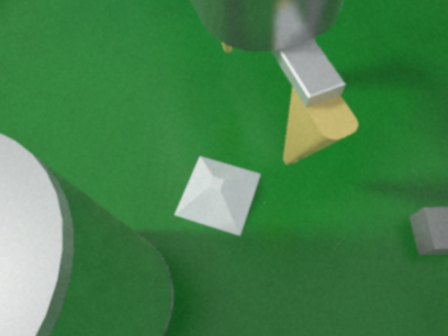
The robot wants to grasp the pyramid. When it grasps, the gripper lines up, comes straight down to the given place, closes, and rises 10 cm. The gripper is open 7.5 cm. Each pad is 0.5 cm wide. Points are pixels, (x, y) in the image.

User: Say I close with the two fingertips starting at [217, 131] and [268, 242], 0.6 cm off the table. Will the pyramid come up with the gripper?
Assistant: No.
